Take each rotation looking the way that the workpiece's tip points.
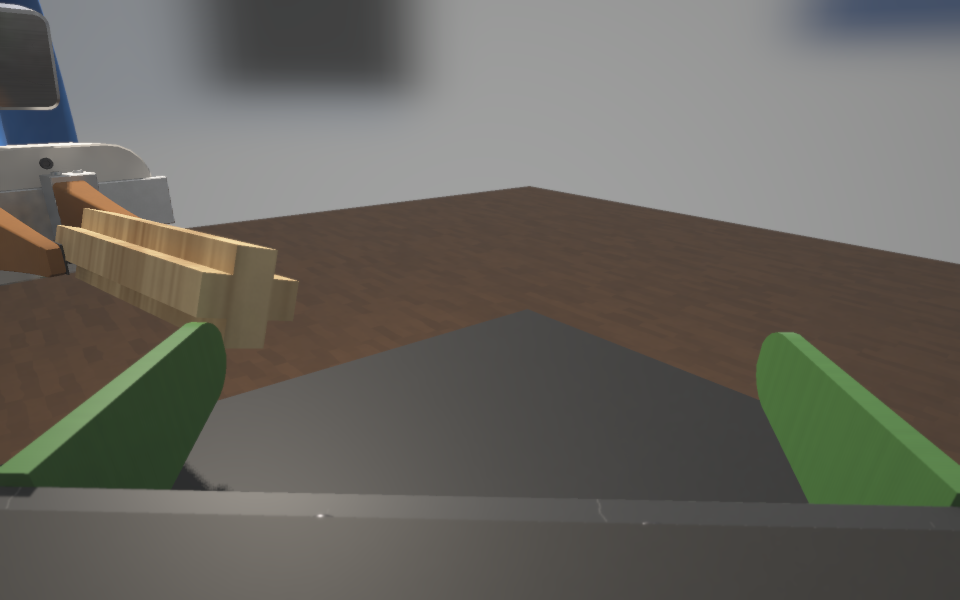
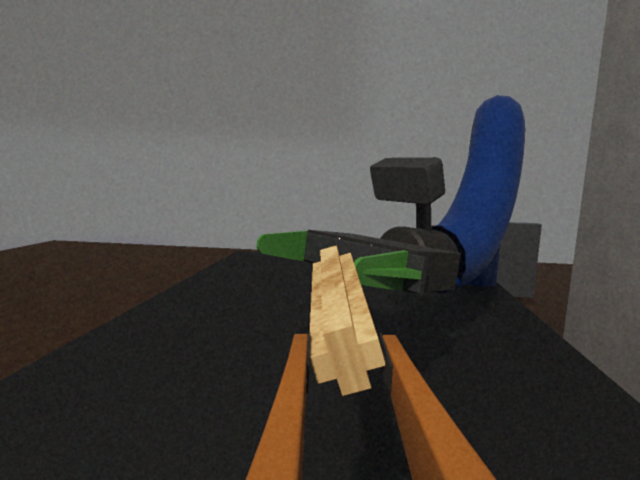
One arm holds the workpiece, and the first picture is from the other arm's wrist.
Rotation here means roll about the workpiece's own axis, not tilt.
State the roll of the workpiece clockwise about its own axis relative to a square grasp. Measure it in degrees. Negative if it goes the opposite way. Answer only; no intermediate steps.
-18
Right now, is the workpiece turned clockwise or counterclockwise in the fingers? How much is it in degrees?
Counterclockwise, 18 deg
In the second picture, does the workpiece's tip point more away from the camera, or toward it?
Away
